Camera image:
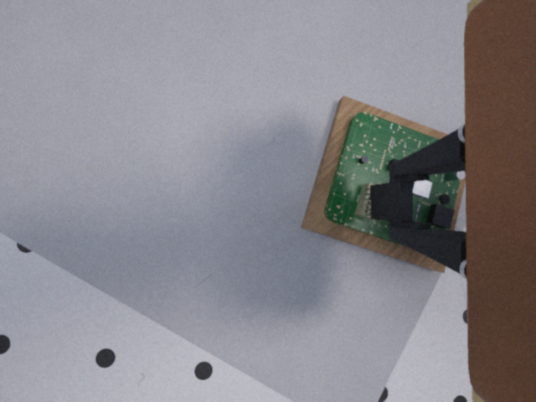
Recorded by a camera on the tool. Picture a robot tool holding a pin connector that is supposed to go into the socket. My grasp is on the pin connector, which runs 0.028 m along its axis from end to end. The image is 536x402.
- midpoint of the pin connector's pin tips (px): x=368, y=202
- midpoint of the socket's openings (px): x=371, y=200
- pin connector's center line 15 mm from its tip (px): x=386, y=201
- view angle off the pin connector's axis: 30.6°
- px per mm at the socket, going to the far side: 1.8
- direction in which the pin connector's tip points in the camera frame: [-0.17, 0.01, 0.98]
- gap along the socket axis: 2.7 mm
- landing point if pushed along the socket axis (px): x=365, y=202
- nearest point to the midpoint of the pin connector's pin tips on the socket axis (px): x=374, y=200

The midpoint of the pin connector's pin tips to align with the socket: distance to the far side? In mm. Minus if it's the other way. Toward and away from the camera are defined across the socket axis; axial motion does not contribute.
3.5

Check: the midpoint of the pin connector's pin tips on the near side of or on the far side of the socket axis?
near side

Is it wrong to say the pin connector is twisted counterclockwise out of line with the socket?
No

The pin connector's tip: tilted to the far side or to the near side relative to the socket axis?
near side

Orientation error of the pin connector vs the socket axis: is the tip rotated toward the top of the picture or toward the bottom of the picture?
up

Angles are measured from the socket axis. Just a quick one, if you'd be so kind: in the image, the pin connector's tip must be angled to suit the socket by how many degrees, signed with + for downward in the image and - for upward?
+4.3°
